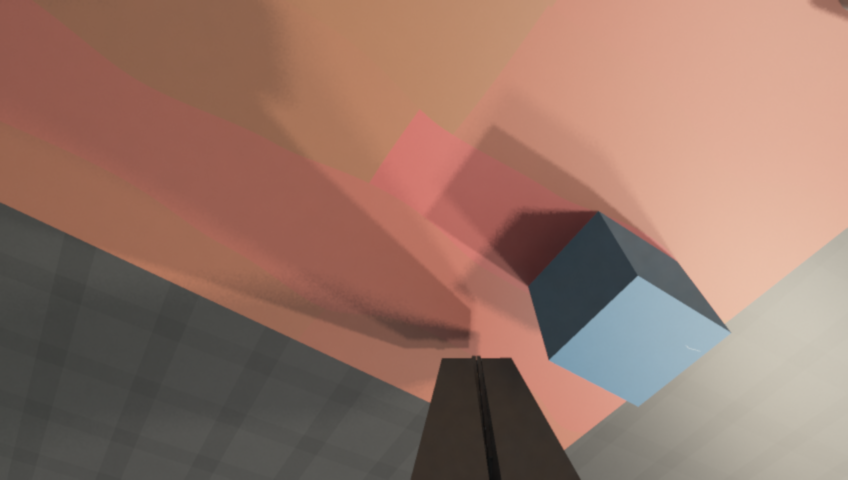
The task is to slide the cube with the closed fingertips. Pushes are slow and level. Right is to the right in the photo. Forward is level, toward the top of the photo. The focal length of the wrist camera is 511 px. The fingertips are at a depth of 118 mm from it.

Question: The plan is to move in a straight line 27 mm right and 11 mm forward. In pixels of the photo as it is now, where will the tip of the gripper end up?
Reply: (599, 336)

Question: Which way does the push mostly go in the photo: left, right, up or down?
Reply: right

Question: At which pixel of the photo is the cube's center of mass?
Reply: (618, 307)

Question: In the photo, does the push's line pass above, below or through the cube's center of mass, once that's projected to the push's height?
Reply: Below it

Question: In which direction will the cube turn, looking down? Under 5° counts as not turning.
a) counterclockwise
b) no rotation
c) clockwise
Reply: a

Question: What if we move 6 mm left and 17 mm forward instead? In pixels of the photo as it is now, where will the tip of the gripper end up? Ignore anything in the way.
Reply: (449, 317)

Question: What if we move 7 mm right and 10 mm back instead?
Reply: (501, 401)
